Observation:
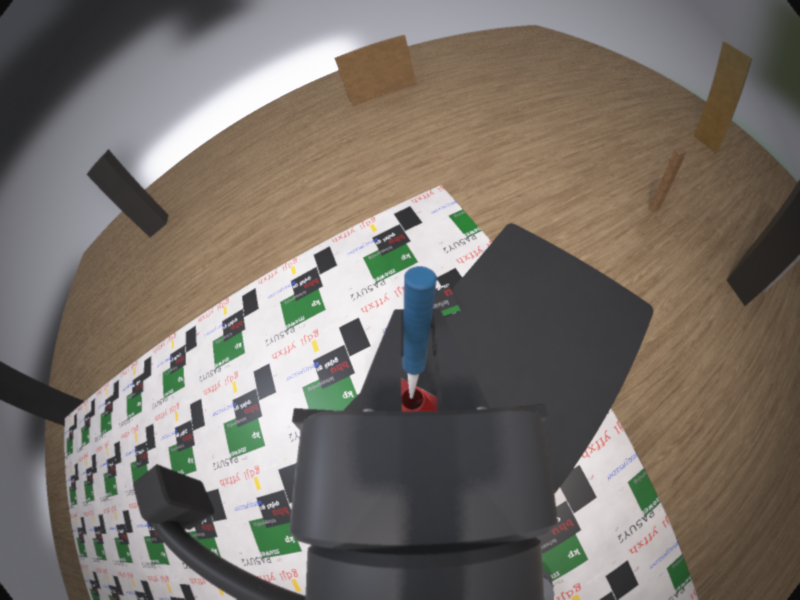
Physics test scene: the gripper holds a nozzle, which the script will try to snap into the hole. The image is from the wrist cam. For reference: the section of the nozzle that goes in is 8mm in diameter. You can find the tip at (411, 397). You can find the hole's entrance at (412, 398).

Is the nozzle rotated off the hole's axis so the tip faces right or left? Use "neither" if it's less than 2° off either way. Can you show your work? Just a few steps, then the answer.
Tip at (411, 397)
50 mm back along its center line: (414, 361)
If it were straight, that would be at (394, 380)
The difference has a component of 19.3 px right
At about 1.82 px/mm, that's 19.3 / 1.82 = 10.6 mm
Its tail end leans asin(10.6 / 50) = 12° that way, so its tip points left
Answer: Left
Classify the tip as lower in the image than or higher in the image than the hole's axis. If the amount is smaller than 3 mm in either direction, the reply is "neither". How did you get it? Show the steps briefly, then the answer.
Tip at (411, 397), hole at (412, 398)
Gap along the axis ≈ 8.7 mm
Pushed straight in, it lands at (413, 399)
Its miss has a component of 0.5 px toward the bottom of the picture
Scale that way ≈ 1.36 px/mm
Offset = 0.5 / 1.36 = 0.4 mm
Answer: neither
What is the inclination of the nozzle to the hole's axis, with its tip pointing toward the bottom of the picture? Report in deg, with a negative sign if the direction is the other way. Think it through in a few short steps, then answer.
Tip at (411, 397)
50 mm back along its center line: (414, 361)
If it were straight, that would be at (394, 380)
The difference has a component of 18.7 px toward the top of the picture
At about 1.77 px/mm, that's 18.7 / 1.77 = 10.6 mm
Its tail end leans asin(10.6 / 50) = 12° that way, so its tip points toward the bottom of the picture
Answer: 12
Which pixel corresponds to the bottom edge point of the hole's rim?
(412, 409)
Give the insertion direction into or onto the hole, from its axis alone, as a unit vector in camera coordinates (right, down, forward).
[0.22, 0.47, 0.85]
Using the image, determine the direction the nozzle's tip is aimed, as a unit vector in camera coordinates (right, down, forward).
[0.00, 0.66, 0.75]
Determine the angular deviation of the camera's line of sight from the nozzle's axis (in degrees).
23°
